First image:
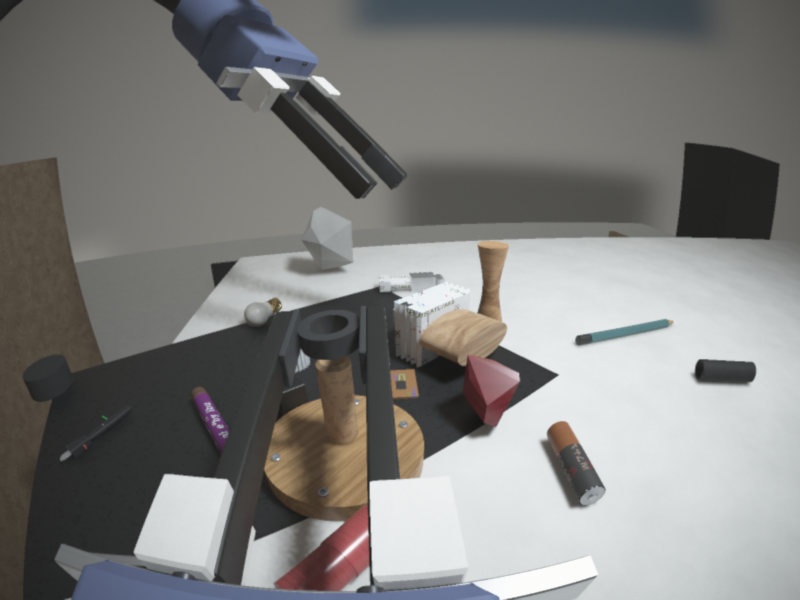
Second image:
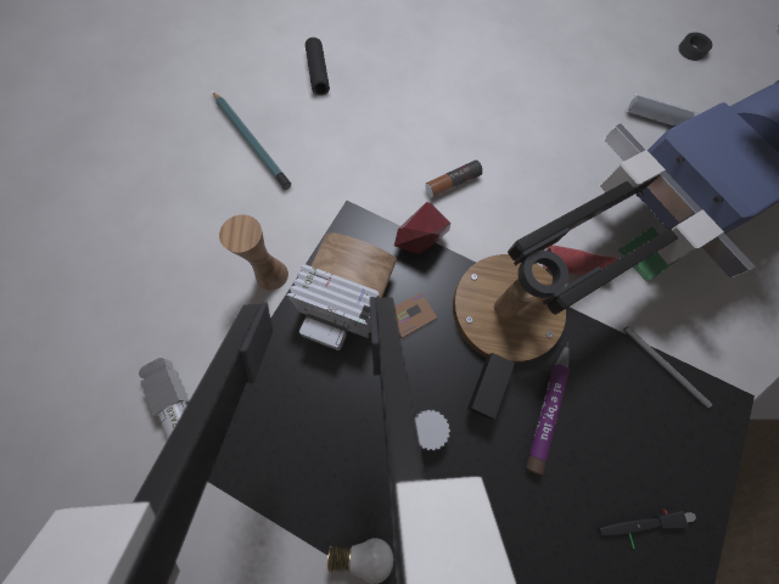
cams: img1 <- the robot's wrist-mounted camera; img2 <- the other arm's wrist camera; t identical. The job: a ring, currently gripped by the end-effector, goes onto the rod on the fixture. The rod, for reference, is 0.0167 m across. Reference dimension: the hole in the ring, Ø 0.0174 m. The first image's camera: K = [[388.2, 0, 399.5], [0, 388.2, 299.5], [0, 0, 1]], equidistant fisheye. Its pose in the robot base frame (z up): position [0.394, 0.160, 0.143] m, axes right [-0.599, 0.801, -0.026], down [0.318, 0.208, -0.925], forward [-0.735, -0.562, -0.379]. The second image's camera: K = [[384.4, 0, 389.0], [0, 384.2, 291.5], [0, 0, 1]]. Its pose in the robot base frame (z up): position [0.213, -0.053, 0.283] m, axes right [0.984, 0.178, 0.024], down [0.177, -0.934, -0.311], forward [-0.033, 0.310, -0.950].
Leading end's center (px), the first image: [331, 343]
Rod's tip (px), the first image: [332, 359]
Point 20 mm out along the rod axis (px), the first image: [328, 320]
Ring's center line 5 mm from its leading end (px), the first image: [330, 333]
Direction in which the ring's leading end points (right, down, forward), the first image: [0.07, 0.90, 0.42]
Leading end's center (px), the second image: [539, 276]
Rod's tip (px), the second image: [526, 288]
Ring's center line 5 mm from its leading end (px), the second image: [542, 273]
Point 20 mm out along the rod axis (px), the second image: [538, 277]
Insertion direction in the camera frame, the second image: [-0.02, 0.31, 0.95]
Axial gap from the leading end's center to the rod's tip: 1.1 cm
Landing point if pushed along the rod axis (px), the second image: [532, 282]
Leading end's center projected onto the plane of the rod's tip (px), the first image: [334, 365]
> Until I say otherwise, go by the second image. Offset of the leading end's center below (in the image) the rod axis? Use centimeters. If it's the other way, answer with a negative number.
-0.4
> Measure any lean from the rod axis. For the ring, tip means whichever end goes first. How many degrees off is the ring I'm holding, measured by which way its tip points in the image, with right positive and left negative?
-3.4°
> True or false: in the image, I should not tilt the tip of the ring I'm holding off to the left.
True
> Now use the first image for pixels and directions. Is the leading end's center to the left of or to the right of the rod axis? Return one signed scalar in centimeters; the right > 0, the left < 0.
0.0
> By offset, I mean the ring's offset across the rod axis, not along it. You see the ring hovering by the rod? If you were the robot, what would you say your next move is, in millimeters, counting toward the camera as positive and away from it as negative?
-6 mm
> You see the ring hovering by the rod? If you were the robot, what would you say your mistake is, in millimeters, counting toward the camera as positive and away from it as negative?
+6 mm
